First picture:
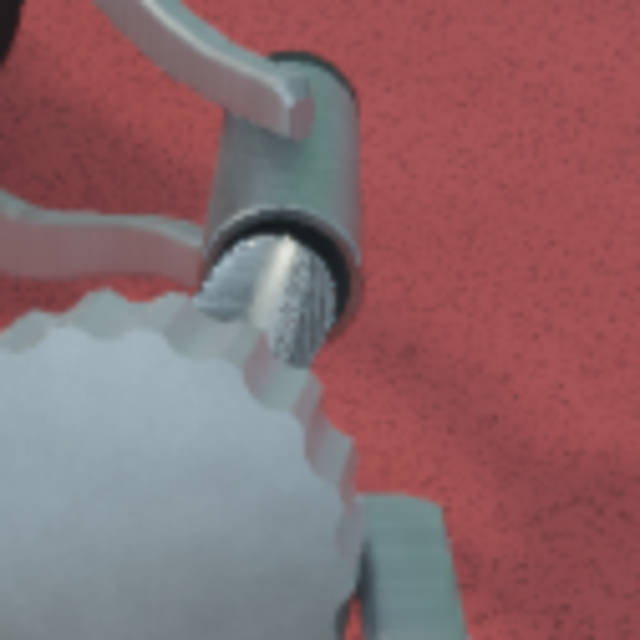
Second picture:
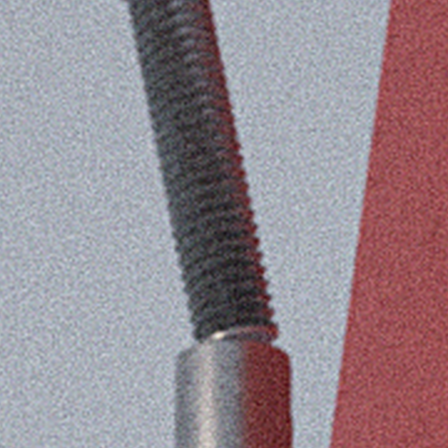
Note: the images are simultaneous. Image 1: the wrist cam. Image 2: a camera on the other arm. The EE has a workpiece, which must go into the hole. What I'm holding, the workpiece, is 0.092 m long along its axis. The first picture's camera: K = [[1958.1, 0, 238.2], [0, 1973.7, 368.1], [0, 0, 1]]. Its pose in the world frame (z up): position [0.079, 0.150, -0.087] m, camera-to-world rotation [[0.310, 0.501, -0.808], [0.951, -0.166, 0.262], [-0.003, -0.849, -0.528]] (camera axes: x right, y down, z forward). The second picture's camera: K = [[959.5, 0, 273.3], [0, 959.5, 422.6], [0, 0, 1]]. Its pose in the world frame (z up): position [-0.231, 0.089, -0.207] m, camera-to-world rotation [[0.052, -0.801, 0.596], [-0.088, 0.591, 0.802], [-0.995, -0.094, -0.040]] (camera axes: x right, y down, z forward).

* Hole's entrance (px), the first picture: (280, 284)
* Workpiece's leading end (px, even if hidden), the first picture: (273, 297)
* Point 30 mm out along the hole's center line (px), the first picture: (273, 395)
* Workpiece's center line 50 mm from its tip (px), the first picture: (202, 412)
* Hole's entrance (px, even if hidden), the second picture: (233, 358)
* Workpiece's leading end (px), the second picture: (238, 345)
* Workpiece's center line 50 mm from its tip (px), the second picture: (185, 87)
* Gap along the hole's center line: 2.3 mm
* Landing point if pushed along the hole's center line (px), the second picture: (238, 357)
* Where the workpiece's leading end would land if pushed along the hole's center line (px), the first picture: (273, 290)

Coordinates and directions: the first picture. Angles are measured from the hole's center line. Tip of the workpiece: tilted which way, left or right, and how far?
7° to the right

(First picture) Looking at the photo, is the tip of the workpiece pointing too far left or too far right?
It's pointing too far right.

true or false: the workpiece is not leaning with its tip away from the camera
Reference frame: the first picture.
false

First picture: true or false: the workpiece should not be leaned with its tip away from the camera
true

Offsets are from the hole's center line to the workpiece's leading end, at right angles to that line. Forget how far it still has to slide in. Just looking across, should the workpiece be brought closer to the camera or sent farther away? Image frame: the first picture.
closer

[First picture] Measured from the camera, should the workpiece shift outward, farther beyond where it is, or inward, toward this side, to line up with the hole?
Inward
